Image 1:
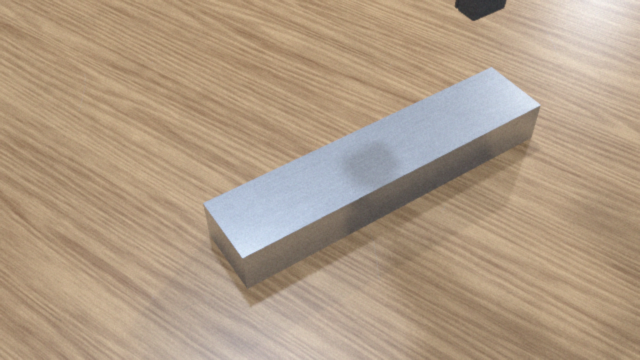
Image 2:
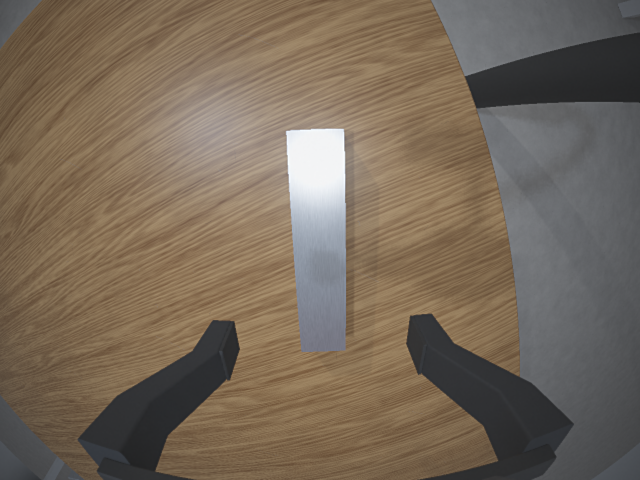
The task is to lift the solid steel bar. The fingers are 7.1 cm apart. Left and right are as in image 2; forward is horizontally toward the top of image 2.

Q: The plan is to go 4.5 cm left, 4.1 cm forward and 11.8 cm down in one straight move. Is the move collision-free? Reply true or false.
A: false
